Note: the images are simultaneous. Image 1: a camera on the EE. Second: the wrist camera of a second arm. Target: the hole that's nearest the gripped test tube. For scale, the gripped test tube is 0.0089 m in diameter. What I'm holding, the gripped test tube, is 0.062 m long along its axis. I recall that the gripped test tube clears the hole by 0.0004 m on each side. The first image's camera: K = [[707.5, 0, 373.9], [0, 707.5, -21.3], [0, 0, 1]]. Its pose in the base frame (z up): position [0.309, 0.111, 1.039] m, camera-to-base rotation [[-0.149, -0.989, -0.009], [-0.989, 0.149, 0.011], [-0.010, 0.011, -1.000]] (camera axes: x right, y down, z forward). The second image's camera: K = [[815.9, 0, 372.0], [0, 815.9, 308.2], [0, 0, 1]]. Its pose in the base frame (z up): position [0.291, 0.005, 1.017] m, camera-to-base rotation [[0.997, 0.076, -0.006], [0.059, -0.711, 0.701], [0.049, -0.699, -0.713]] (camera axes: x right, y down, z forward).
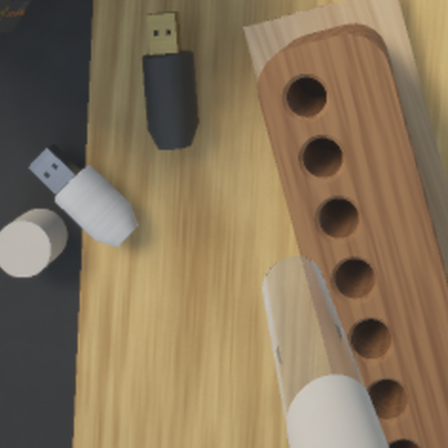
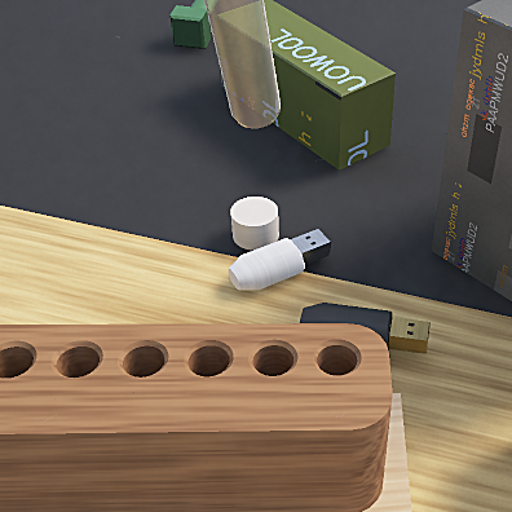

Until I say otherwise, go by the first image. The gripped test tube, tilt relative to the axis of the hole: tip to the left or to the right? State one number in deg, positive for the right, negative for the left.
-14
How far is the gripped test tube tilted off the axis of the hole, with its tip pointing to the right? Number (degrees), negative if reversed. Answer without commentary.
-14
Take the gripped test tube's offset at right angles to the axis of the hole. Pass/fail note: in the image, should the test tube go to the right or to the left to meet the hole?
To the left
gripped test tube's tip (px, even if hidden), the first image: [292, 283]
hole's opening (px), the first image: [322, 158]
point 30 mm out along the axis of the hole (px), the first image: [310, 198]
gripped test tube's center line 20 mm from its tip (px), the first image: [313, 359]
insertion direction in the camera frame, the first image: [0.01, -0.01, 1.00]
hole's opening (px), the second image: [273, 357]
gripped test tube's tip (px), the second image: [256, 111]
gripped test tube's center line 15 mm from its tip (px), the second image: [243, 45]
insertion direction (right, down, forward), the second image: [-0.05, 0.70, 0.71]
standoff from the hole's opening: 68.1 mm
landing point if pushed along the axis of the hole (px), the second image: [271, 361]
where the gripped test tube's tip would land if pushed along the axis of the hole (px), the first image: [327, 158]
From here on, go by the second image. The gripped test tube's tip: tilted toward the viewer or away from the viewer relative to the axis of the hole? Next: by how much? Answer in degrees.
13 degrees away
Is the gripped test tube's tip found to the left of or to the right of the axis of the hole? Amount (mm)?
0.5 mm left
